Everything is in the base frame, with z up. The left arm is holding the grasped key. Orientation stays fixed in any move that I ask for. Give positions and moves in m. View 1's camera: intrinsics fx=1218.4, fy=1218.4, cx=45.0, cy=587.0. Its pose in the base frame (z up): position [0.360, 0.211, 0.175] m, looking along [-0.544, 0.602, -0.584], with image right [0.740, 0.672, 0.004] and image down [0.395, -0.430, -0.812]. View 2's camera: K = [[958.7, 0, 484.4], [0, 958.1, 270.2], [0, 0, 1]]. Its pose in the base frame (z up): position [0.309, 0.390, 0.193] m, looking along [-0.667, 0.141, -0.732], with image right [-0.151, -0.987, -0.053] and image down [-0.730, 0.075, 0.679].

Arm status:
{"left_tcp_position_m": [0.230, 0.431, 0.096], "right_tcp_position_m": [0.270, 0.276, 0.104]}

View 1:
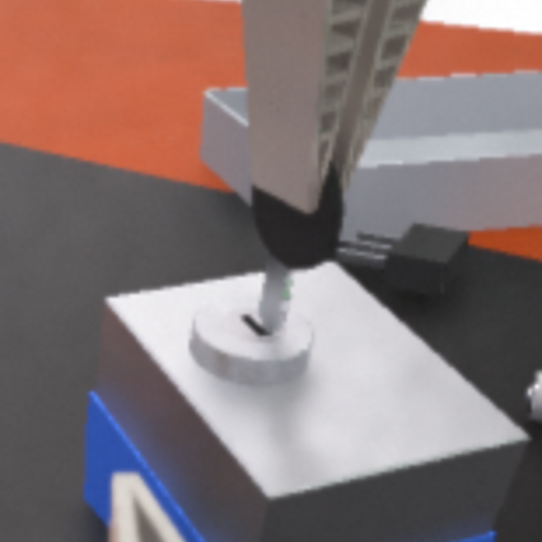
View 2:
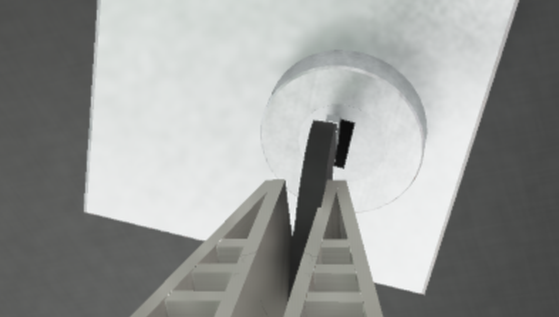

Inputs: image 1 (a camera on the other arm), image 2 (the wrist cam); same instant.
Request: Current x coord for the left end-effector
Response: 0.230 m
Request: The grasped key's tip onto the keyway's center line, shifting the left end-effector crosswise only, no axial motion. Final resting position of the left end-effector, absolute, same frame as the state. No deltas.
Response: [0.226, 0.431, 0.097]
